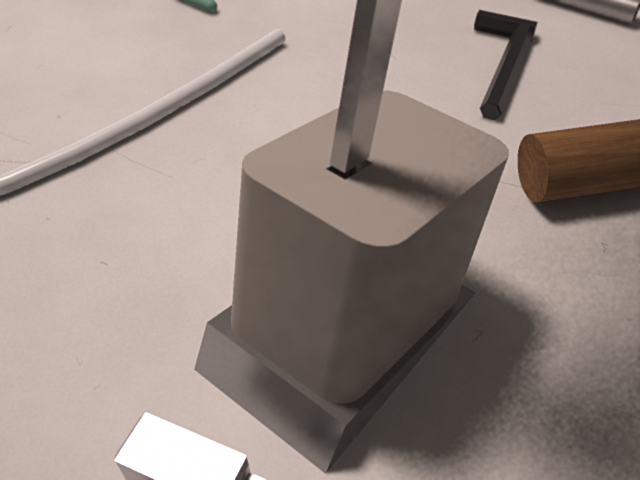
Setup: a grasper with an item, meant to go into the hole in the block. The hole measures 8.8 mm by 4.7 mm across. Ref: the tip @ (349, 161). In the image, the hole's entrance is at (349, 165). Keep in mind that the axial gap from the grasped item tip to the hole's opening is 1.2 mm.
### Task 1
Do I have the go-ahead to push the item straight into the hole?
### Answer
Yes. It's lined up and straight, so guide it straight in.

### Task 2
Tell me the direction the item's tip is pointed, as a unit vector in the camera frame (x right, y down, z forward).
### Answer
[-0.13, 0.76, 0.64]

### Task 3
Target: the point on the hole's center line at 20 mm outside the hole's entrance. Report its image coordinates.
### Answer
(368, 67)

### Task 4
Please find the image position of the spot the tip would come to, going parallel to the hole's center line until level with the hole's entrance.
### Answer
(348, 166)

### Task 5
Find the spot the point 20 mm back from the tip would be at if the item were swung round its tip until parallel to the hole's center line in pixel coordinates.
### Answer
(368, 61)
